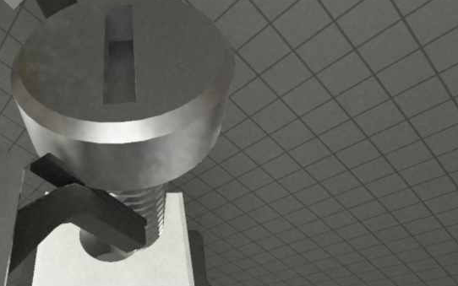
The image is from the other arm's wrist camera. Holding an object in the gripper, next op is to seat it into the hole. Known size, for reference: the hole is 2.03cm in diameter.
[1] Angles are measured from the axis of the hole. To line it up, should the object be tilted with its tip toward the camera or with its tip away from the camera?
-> Tilt it 4° with its tip toward the camera.
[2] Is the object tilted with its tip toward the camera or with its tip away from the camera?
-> It's tilted 4° with its tip away from the camera.
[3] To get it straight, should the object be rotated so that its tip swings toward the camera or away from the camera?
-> Toward the camera
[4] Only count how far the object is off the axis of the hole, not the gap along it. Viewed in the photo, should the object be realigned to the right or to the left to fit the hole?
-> Left
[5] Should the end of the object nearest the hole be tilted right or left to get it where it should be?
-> left
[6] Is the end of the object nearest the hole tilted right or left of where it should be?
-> right
